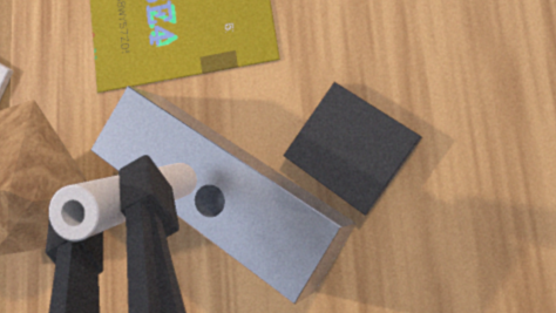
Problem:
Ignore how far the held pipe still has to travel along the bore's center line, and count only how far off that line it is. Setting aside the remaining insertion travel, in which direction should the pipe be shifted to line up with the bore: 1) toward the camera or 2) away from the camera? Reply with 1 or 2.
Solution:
1
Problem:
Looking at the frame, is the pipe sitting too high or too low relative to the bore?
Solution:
Too high
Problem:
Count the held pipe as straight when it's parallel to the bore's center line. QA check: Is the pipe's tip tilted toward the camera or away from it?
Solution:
The tip is tilted 8° away from the camera.
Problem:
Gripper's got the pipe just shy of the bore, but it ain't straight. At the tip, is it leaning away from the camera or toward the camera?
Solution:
Away
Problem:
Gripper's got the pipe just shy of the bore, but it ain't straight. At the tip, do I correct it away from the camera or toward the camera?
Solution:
Toward
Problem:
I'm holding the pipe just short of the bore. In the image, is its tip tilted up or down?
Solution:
Up
